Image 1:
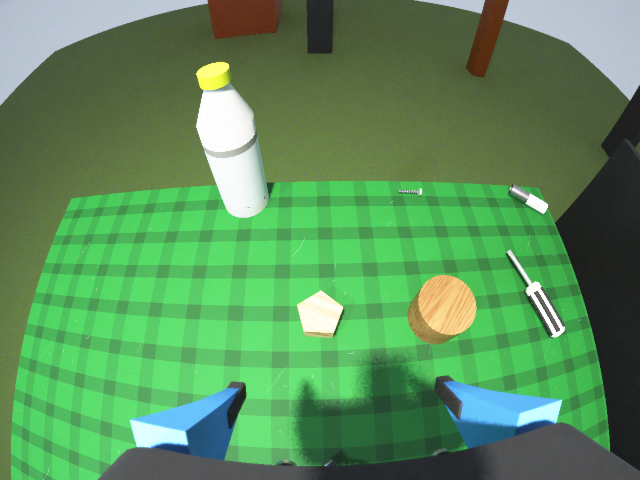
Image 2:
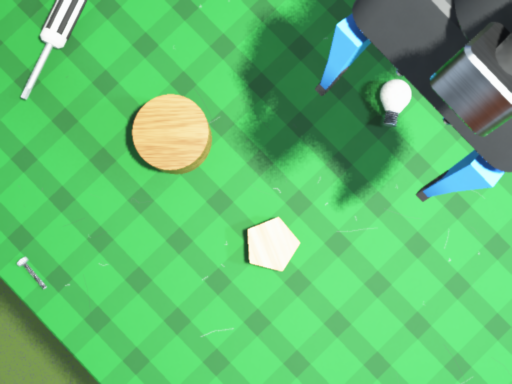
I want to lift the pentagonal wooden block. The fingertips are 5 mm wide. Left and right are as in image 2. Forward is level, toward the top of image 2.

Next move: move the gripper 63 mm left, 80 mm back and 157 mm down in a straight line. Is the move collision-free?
Yes.
